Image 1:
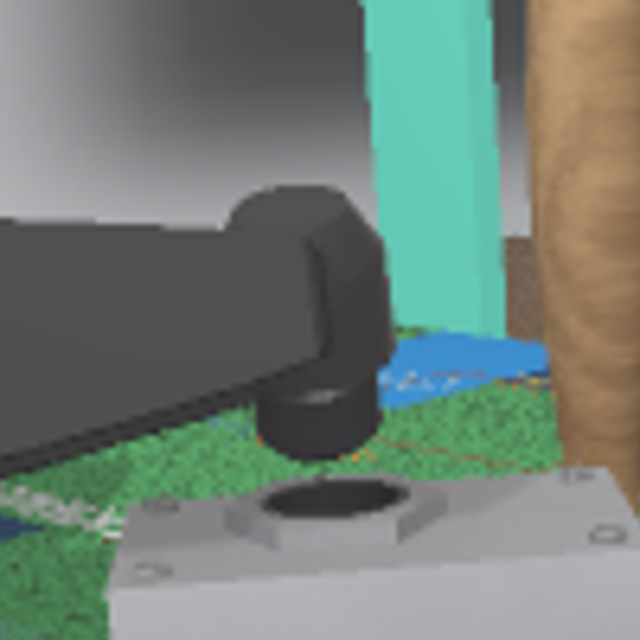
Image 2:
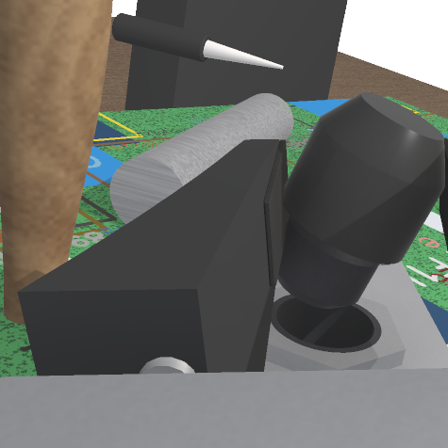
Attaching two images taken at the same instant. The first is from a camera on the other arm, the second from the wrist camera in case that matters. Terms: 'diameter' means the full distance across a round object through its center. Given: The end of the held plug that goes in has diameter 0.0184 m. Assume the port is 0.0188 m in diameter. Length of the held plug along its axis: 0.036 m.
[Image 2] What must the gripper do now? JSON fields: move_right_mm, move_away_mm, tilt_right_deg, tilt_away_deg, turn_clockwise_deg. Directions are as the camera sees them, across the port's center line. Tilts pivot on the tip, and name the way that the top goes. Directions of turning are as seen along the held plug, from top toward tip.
{"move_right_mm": 4.5, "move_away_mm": 2.2, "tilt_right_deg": -15, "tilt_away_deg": -1, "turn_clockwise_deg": 0}
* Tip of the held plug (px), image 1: (321, 441)
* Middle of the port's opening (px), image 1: (334, 498)
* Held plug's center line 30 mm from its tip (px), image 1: (295, 249)
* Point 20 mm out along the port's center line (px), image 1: (323, 361)
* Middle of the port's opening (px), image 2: (325, 320)
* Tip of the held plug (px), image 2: (308, 286)
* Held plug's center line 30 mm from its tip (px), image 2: (386, 146)
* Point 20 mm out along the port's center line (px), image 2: (347, 224)
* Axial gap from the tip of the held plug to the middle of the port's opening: 7.4 mm
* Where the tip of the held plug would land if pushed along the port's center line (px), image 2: (300, 321)
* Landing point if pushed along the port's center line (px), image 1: (325, 490)

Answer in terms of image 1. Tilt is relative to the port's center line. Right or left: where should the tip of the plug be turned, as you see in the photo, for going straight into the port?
left
